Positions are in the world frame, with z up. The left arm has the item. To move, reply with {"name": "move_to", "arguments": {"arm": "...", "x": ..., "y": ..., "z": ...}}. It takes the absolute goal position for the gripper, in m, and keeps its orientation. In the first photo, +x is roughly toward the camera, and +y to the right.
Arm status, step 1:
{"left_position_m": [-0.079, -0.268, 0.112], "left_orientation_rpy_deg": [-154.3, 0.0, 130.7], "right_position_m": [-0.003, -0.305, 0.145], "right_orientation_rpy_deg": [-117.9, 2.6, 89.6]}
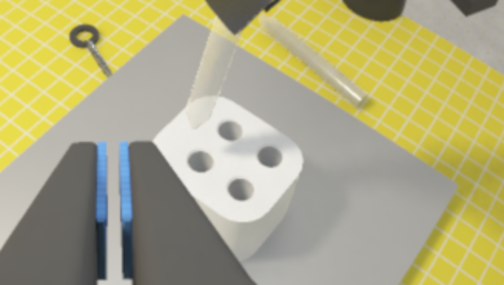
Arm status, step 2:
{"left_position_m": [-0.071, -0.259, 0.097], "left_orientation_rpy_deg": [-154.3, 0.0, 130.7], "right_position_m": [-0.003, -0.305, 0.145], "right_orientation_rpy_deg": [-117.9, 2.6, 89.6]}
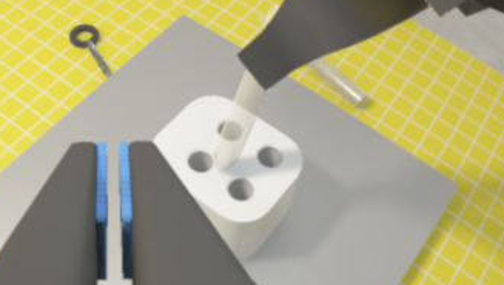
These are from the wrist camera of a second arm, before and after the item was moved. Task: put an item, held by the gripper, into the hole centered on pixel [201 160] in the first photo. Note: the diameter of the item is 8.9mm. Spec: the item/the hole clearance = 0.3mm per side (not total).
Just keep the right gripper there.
{"name": "move_to", "arguments": {"arm": "right", "x": -0.003, "y": -0.305, "z": 0.145}}

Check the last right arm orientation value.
[-117.9, 2.6, 89.6]
